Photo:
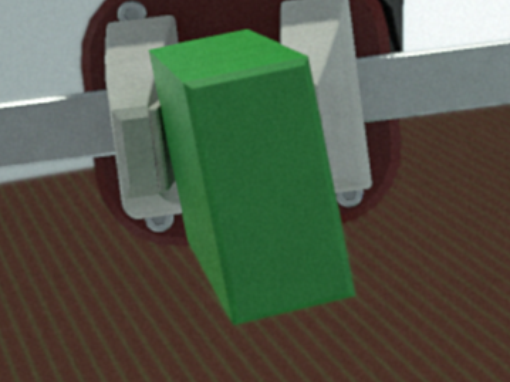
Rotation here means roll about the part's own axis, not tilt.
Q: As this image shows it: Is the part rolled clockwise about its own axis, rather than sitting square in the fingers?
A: no
